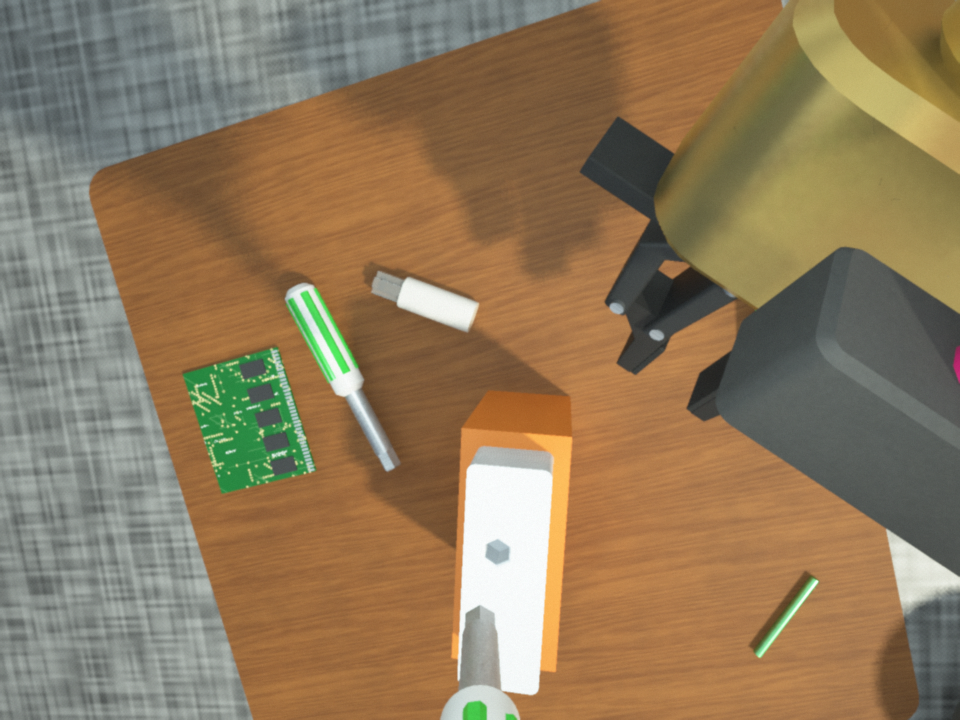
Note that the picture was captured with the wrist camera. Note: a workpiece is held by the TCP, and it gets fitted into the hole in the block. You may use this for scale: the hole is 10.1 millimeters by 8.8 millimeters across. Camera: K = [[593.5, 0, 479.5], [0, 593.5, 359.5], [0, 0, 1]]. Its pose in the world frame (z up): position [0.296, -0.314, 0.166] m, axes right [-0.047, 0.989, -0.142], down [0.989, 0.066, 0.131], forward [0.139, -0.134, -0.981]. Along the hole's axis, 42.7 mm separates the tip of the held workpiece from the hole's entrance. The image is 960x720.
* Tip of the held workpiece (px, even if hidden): (480, 620)
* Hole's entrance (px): (496, 552)
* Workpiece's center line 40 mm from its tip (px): (480, 701)
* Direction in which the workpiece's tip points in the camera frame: [0.00, 0.00, 1.00]
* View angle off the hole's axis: 26.4°
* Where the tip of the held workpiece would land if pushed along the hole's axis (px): (497, 552)
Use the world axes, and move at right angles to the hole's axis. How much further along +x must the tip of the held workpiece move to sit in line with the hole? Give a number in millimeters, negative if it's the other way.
0.0
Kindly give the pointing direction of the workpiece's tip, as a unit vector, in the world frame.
[0.14, -0.13, -0.98]
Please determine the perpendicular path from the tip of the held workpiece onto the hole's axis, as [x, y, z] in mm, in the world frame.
[0.0, -0.1, 0.0]
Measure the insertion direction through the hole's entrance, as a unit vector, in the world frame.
[0.00, 0.00, -1.00]
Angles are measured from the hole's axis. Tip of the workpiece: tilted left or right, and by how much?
Left by 6.1°
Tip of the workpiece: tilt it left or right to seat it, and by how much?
Right by 6.1°
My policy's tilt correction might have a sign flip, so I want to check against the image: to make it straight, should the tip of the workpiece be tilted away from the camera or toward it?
The tip should be tilted toward the camera.
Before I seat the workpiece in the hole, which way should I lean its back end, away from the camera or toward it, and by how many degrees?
Away from the camera, by 9.3 degrees.
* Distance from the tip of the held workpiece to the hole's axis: 0.1 mm
